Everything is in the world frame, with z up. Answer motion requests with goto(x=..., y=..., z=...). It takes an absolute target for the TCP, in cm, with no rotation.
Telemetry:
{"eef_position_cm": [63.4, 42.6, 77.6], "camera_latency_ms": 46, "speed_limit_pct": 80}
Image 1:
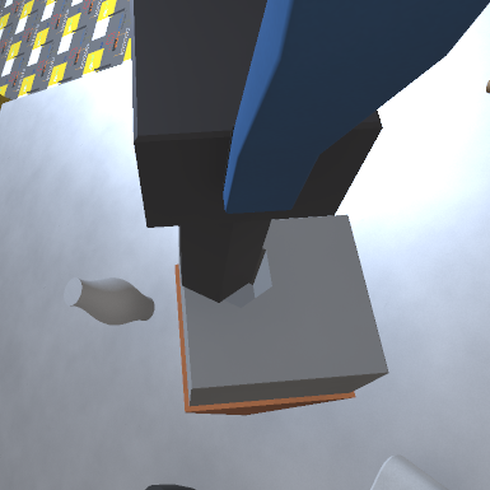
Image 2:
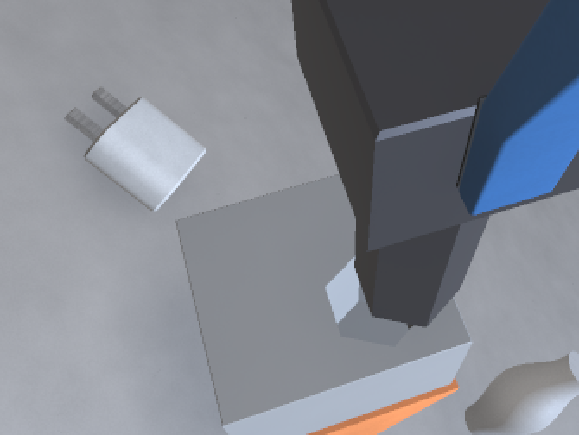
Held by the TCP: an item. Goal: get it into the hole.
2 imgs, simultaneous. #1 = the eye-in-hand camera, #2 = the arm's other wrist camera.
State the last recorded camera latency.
46 ms

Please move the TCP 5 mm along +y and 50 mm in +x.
goto(x=68.4, y=43.1, z=77.6)
